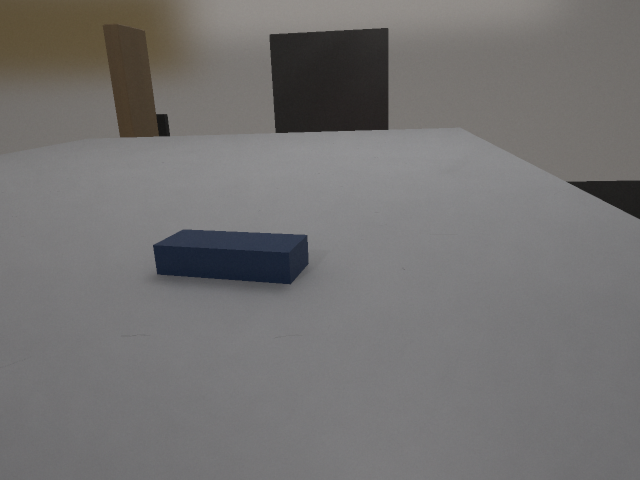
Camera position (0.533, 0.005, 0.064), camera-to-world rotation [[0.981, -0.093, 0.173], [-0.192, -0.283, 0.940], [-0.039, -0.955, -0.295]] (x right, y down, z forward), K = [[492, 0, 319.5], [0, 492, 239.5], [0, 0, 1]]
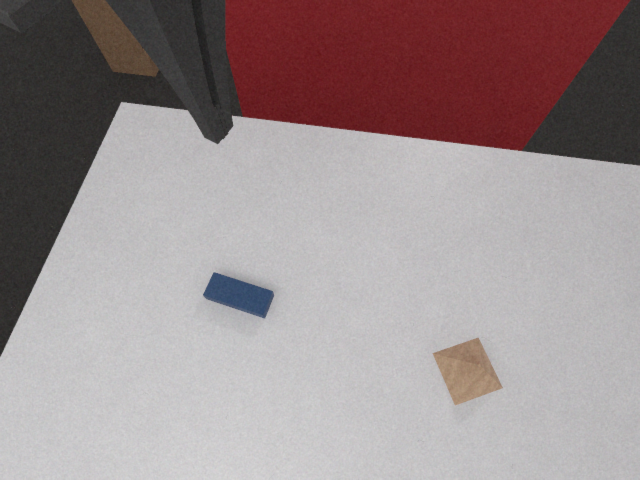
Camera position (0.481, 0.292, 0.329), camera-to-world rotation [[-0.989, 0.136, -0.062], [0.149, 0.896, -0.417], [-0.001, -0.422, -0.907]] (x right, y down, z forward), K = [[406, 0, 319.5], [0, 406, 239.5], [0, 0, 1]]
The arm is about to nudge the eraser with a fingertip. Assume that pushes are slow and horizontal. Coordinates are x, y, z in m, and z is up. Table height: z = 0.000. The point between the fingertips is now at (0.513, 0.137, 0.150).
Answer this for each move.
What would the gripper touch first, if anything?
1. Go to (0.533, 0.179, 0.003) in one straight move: The eraser
